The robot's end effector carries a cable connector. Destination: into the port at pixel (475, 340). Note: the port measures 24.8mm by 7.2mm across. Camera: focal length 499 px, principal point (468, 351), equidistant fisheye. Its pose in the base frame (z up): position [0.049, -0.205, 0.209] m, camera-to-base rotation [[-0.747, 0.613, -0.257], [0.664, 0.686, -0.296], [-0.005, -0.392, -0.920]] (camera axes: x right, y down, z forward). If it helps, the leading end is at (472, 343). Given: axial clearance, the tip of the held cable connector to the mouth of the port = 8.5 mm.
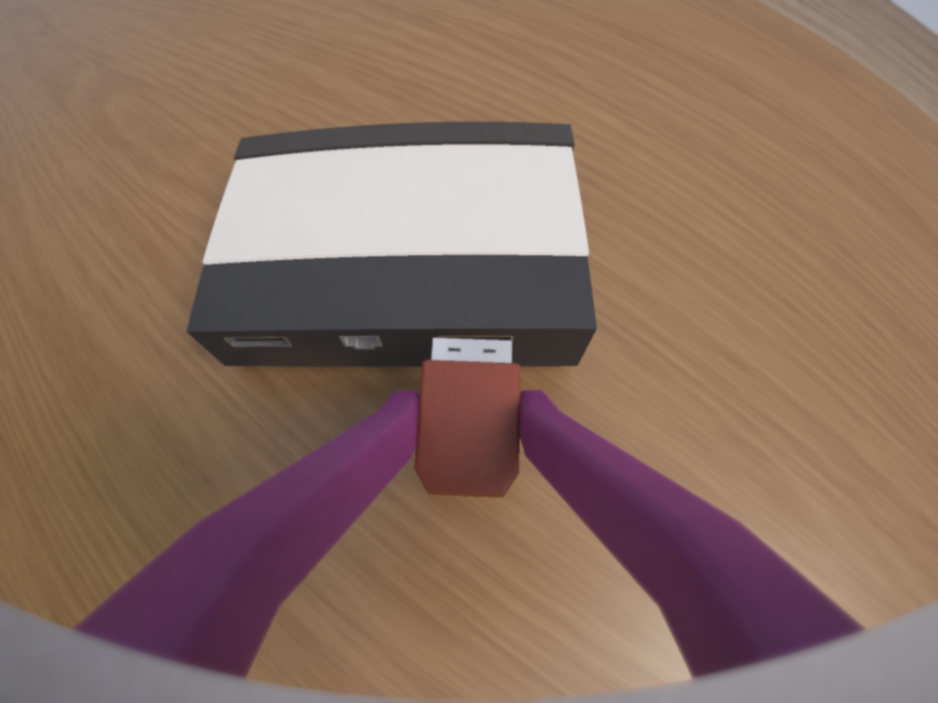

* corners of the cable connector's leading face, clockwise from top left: (432, 337), (511, 340), (510, 348), (434, 346)
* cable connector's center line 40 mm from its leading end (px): (466, 470)
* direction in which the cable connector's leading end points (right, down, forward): [0.04, -0.91, 0.40]
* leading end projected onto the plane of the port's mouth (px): (472, 318)

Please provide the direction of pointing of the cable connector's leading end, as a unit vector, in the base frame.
[-0.69, -0.72, -0.01]

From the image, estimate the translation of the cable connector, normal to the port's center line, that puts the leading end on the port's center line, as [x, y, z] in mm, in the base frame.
[-0.8, 0.7, -17.2]

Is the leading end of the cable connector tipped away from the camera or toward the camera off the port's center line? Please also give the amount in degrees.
away, 1°

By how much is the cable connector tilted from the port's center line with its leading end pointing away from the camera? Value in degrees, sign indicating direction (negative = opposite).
1

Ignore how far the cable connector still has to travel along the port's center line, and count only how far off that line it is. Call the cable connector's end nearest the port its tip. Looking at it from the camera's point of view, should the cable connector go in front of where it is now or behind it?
behind

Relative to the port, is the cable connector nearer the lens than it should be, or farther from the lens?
Nearer

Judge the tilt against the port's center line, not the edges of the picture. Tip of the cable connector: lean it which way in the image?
Left

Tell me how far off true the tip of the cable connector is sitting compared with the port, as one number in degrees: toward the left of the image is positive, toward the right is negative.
-2°

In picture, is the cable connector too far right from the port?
No

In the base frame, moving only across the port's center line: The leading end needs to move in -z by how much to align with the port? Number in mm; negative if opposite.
17.2
